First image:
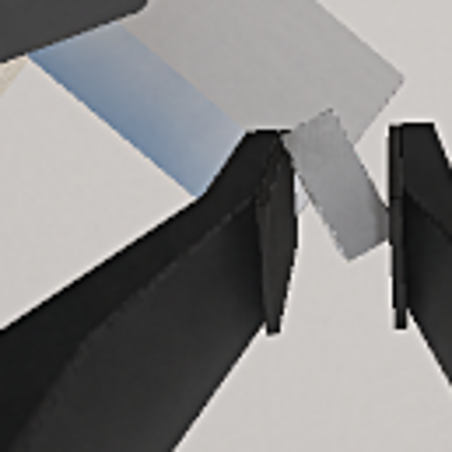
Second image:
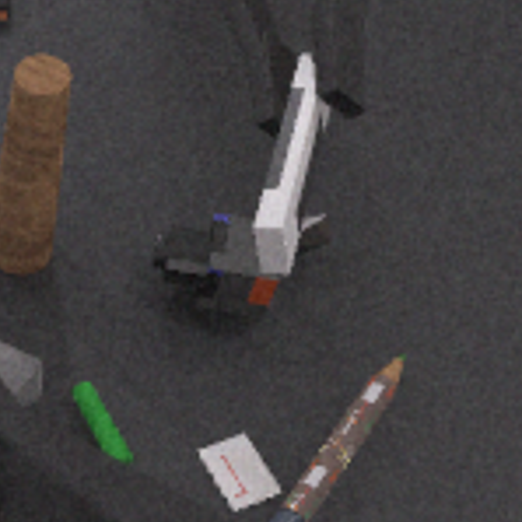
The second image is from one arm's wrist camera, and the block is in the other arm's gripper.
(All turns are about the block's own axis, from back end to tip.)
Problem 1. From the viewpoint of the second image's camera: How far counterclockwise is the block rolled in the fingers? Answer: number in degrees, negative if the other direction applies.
-26

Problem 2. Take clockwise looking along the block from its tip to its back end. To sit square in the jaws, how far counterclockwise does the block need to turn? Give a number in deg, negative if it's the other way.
26

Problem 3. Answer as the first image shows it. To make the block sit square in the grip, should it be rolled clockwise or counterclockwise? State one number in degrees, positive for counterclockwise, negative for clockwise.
-26

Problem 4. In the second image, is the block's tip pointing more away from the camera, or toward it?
toward
